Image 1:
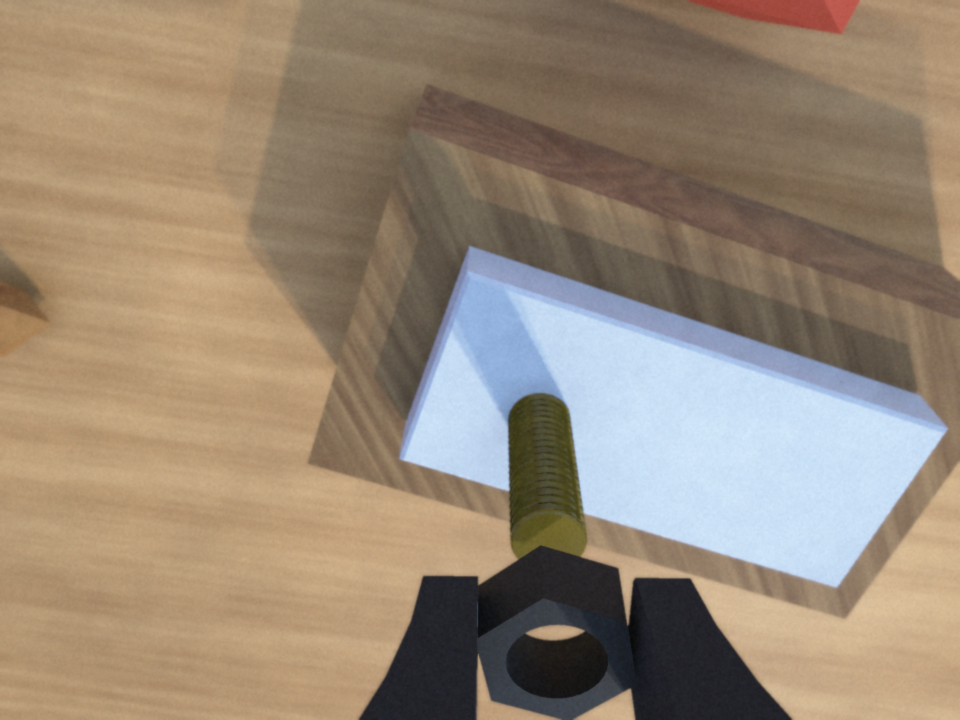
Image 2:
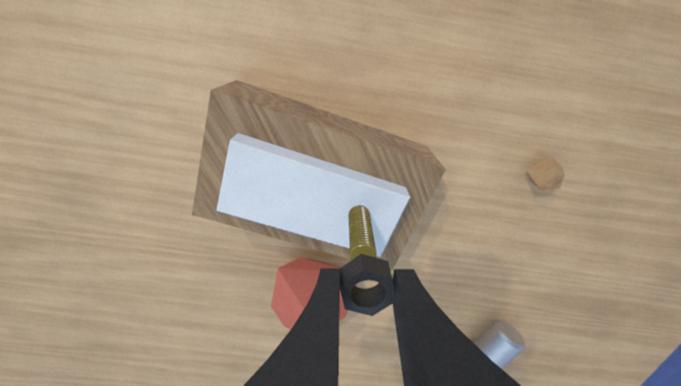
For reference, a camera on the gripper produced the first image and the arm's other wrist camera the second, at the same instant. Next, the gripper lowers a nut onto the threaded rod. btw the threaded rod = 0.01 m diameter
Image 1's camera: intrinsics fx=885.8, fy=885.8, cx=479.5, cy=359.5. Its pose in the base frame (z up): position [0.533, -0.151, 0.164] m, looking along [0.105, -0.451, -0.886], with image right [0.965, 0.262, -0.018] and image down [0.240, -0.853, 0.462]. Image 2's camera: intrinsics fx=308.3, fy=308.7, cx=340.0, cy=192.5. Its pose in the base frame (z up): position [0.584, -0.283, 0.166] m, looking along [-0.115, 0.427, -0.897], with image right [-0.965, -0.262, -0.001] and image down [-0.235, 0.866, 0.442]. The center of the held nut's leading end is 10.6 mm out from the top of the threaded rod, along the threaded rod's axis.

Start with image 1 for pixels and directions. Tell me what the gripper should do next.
It's lined up and straight, so push it straight on.
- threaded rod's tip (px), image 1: (548, 543)
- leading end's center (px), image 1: (553, 605)
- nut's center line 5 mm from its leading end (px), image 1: (555, 638)
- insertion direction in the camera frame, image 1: [0.02, -0.46, 0.89]
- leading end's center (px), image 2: (365, 275)
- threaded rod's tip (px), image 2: (363, 256)
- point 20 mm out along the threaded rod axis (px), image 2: (367, 297)
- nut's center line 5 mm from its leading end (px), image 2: (366, 286)
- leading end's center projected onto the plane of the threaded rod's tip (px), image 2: (363, 255)
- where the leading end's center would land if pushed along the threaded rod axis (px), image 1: (548, 545)
